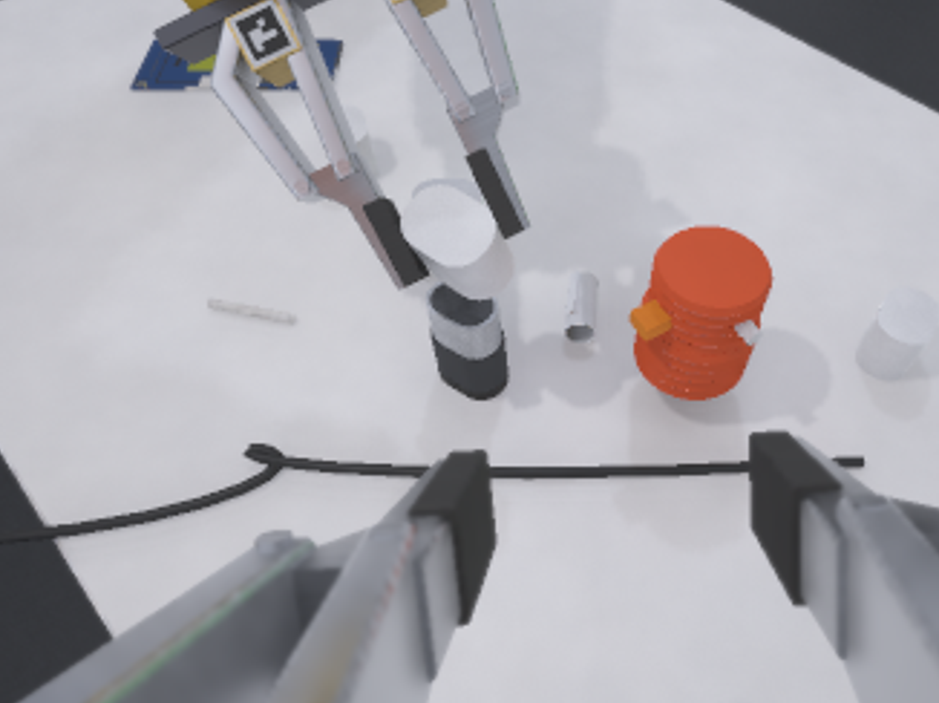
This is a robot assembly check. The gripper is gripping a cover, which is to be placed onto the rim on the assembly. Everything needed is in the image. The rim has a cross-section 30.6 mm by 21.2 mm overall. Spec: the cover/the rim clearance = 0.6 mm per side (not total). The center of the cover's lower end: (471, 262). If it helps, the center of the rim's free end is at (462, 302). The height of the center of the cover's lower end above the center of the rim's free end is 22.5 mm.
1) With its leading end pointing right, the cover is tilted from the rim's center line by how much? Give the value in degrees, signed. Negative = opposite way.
13
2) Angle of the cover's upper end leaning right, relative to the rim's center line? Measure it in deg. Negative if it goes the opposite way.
-13
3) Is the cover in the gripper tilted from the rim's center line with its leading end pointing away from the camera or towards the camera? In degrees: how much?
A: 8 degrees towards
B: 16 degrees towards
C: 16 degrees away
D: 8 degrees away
C
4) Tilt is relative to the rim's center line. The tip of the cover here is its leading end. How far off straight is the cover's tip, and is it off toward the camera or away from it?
16°, away from the camera
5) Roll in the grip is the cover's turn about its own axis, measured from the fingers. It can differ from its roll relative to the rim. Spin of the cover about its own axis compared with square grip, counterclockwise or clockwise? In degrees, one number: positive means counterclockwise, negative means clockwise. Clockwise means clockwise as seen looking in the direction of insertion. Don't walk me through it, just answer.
30
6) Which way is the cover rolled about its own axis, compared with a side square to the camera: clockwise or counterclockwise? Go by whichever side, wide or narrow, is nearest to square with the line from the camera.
Counterclockwise
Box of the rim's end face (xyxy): [425, 277, 498, 329]
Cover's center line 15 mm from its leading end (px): (459, 244)
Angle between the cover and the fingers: 59 degrees
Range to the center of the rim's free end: 28.6 cm
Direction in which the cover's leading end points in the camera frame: [0.13, 0.26, 0.96]
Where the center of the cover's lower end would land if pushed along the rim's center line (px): (477, 302)
